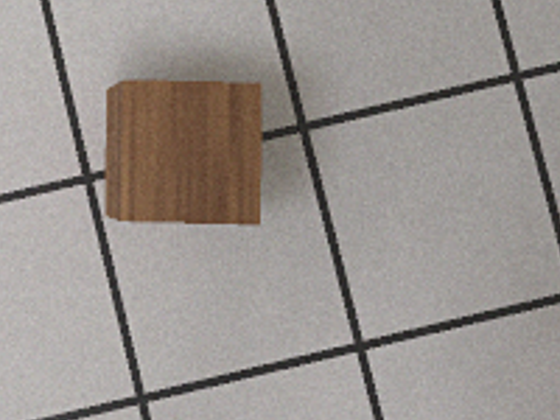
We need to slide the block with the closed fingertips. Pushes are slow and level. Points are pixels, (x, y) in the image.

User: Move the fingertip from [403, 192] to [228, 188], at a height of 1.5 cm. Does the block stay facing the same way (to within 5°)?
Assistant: No.
